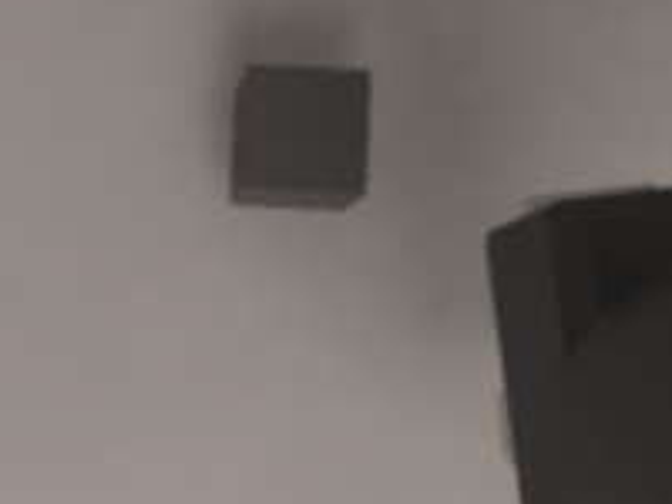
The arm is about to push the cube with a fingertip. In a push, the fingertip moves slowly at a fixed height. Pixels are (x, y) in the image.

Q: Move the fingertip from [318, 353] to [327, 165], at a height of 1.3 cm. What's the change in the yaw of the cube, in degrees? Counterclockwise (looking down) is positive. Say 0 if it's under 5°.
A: 23
